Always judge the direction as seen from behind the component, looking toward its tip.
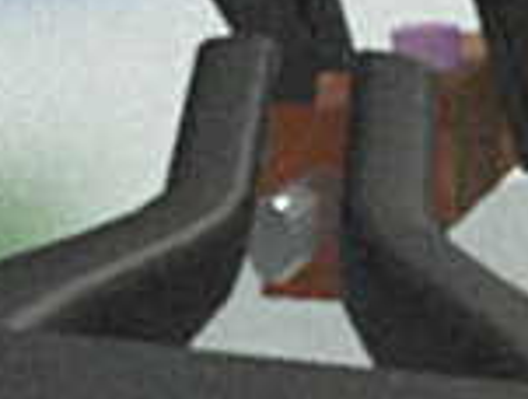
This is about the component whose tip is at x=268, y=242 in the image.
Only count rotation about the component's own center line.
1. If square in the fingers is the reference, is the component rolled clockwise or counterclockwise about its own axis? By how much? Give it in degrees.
15.0° counterclockwise

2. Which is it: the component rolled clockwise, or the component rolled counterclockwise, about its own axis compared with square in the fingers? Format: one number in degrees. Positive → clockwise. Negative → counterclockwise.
-15.0
